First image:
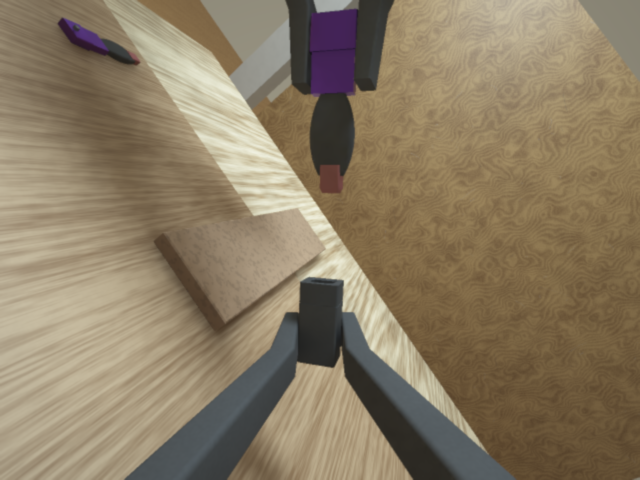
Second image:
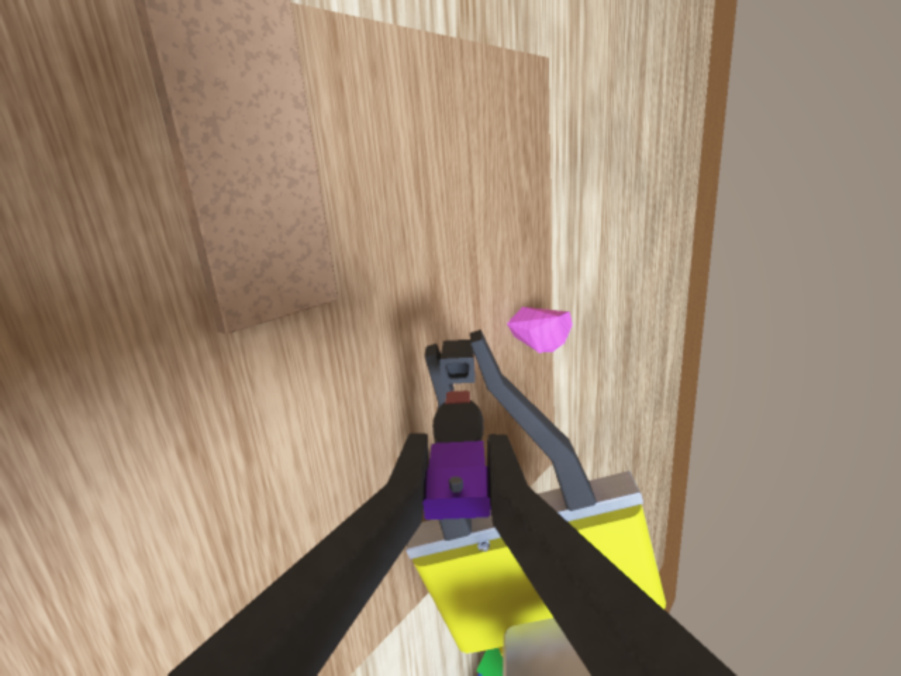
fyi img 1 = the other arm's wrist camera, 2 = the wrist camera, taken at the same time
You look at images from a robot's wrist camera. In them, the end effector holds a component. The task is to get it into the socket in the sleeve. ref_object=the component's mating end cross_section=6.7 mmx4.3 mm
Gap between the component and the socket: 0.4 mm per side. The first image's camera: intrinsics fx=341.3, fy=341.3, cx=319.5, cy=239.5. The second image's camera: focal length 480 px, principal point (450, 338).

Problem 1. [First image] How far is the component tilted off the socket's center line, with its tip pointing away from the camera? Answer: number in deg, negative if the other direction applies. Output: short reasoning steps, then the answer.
Tip at (330, 193)
30 mm back along its center line: (333, 84)
If it were straight, that would be at (335, 86)
The difference has a component of 3.2 px toward the camera
At about 1.31 px/mm, that's 3.2 / 1.31 = 2.4 mm
Its back end leans asin(2.4 / 30) = 5° that way, so its tip points away from the camera
Final answer: 5
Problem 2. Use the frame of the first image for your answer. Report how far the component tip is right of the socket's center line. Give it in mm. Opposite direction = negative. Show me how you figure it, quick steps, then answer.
Tip at (330, 193), socket at (322, 280)
Gap along the axis ≈ 25.9 mm
Pushed straight in, it lands at (326, 280)
Its miss has a component of 3.8 px right
Scale that way ≈ 3.37 px/mm
Offset = 3.8 / 3.37 = 1.1 mm
Final answer: 1.1
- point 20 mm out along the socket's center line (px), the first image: (325, 213)
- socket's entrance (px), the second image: (457, 371)
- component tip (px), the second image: (458, 396)
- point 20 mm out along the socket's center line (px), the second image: (456, 392)
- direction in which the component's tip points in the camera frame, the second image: [0.02, -0.34, 0.94]
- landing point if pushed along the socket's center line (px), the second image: (459, 367)
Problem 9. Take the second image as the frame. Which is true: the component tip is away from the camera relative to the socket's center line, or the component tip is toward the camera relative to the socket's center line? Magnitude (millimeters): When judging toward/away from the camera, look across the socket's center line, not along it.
toward, 1.4 mm
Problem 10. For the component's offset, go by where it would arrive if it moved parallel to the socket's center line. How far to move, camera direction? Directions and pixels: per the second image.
1.4 mm away from the camera.
